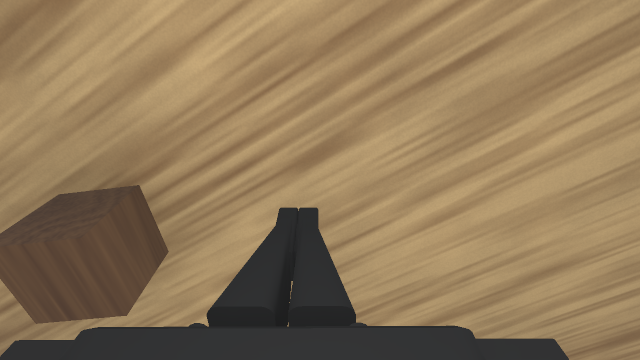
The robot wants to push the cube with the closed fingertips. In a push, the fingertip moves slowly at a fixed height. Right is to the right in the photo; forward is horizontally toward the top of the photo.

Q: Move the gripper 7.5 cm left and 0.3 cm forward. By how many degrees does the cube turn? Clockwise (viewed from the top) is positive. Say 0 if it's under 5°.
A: -15
